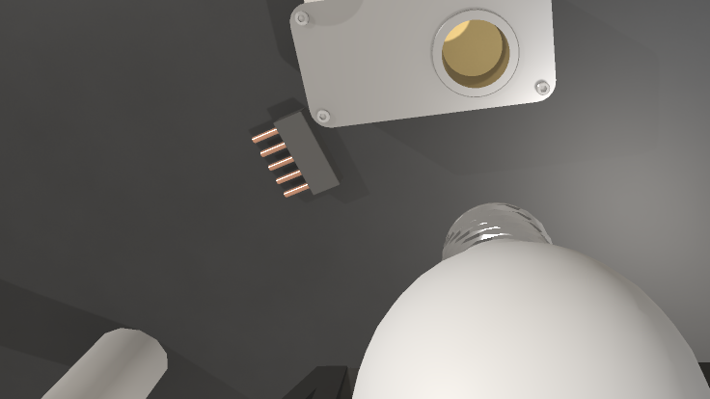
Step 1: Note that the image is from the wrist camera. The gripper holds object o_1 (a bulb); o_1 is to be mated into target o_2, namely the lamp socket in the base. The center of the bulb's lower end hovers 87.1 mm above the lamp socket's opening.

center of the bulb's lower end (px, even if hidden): (496, 252)
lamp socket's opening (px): (475, 54)
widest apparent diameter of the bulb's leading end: 99 px
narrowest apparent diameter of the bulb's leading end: 94 px
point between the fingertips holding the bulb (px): (516, 384)
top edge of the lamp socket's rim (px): (476, 19)
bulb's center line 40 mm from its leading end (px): (513, 353)
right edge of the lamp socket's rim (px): (509, 54)
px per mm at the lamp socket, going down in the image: 2.6
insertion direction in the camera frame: [0.01, -0.31, 0.95]
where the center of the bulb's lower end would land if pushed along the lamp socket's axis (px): (475, 138)
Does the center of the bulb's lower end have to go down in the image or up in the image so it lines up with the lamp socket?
up
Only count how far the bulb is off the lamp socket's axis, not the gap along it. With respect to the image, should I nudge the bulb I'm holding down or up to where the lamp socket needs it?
up
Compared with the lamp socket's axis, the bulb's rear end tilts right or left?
left
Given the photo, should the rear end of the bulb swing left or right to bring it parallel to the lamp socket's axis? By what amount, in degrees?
right, 2°
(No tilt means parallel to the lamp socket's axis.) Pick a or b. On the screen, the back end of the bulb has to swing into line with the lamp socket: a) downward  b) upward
a
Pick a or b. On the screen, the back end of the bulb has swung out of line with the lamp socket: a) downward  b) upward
b
